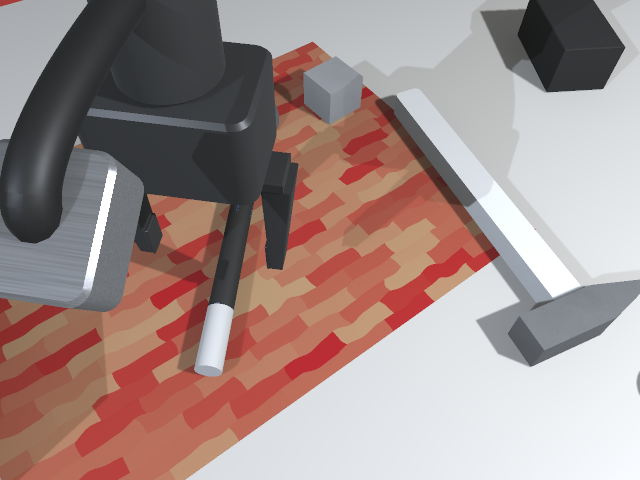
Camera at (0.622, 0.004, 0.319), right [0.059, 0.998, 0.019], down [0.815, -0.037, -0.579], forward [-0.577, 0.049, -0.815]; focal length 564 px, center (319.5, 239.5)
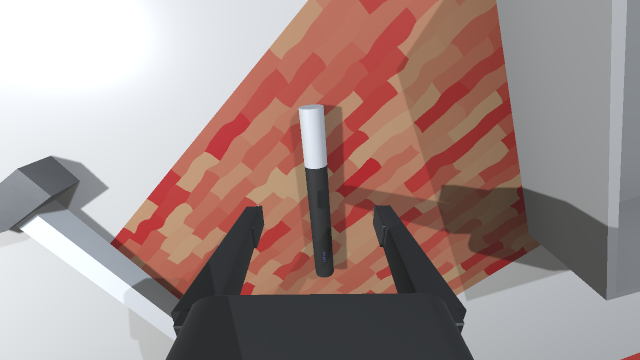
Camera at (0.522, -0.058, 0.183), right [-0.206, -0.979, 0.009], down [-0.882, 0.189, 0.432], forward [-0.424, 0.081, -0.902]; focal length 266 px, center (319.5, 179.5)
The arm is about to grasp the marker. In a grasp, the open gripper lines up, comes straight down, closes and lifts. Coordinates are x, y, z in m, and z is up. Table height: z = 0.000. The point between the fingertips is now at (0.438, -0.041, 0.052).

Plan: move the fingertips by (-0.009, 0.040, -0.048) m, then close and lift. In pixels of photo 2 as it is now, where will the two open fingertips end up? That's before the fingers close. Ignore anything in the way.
(227, 200) and (311, 199)

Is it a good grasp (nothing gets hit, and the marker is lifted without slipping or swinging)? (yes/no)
no
